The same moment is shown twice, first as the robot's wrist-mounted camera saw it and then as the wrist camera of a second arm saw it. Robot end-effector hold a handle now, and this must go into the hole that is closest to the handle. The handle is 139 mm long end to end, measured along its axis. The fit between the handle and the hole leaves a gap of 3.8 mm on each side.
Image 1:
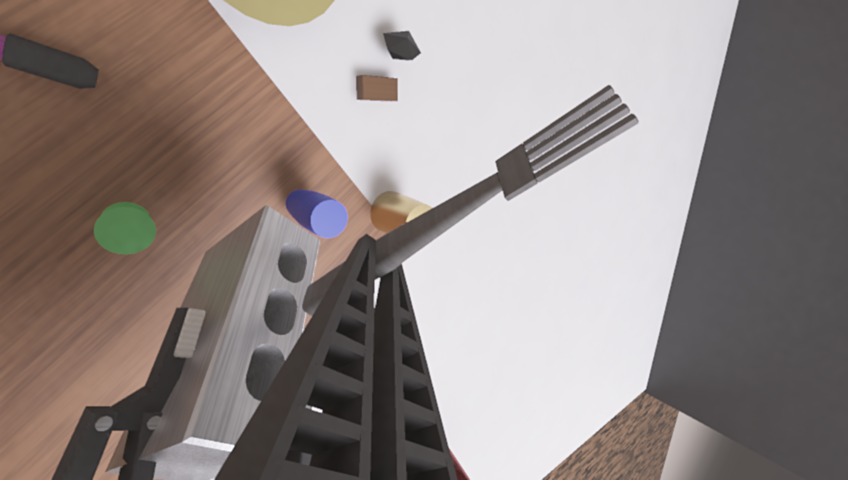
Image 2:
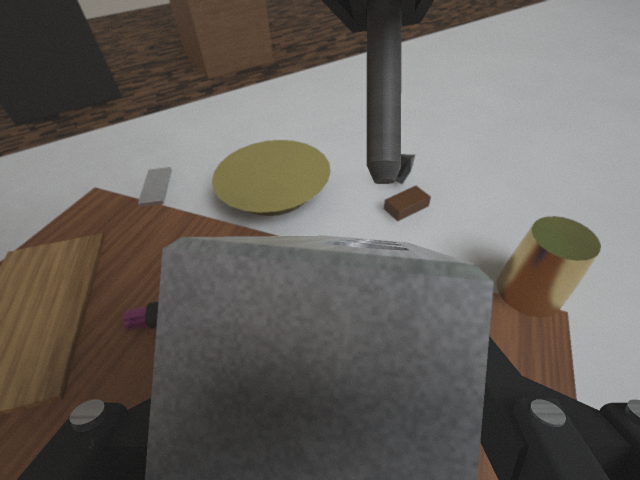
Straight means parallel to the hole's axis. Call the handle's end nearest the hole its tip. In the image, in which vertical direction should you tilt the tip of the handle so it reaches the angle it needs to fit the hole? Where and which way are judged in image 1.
Up

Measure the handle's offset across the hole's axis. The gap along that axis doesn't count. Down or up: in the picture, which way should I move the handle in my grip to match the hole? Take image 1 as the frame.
up

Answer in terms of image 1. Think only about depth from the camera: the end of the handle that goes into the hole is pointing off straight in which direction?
Away from the camera

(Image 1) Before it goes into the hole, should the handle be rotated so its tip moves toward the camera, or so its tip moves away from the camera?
It should be rotated so its tip moves toward the camera.
